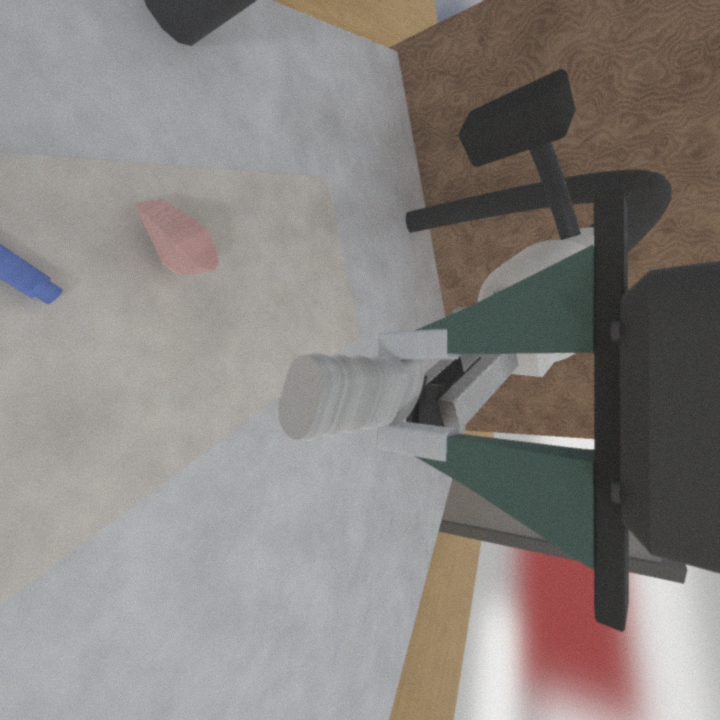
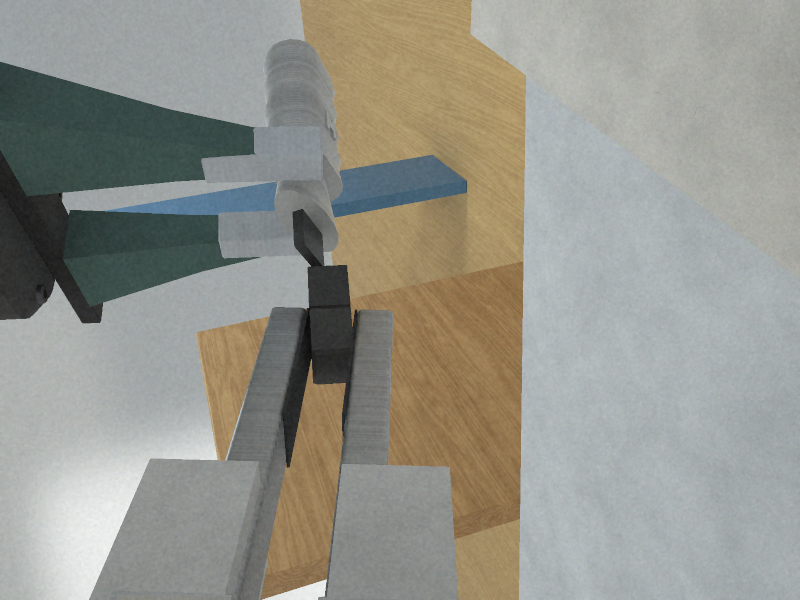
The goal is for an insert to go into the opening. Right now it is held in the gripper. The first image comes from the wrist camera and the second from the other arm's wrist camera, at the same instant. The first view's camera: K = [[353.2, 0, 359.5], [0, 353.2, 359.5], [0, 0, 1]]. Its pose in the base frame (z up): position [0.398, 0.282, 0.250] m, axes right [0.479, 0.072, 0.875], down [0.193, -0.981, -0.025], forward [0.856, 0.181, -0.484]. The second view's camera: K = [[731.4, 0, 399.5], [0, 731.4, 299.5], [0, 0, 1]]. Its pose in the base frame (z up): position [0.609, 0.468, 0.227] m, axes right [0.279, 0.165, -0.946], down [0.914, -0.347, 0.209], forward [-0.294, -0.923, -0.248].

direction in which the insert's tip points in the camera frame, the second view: [0.11, 0.87, -0.48]
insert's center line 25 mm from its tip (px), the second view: (305, 178)
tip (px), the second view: (309, 257)
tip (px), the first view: (420, 388)
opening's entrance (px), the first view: (415, 408)
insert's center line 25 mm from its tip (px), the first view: (384, 391)

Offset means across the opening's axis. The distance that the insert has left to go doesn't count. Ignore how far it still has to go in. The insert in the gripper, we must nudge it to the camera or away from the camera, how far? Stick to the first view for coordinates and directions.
Away from the camera, 5.6 mm.

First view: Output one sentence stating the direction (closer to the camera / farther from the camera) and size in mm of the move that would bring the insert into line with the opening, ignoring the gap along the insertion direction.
Move it 5.6 mm farther from the camera.
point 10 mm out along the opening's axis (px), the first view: (402, 410)
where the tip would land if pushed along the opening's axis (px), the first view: (423, 388)

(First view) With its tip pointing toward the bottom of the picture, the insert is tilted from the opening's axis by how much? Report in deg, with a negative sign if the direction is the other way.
0
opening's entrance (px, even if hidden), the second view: (327, 284)
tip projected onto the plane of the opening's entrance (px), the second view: (310, 267)

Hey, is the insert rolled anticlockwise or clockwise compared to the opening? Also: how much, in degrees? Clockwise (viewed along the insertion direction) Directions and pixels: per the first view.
clockwise, 23°

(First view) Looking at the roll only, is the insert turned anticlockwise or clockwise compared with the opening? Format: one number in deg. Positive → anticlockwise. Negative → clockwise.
-23
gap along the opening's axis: 2.9 mm
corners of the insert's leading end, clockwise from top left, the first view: (422, 374), (427, 377), (418, 402), (413, 399)

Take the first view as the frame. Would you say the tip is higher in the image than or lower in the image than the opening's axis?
higher

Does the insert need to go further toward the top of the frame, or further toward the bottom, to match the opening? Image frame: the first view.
Further toward the bottom

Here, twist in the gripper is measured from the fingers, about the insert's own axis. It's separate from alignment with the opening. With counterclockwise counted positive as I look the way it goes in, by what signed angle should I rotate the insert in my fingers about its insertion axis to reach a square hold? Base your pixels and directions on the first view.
23°
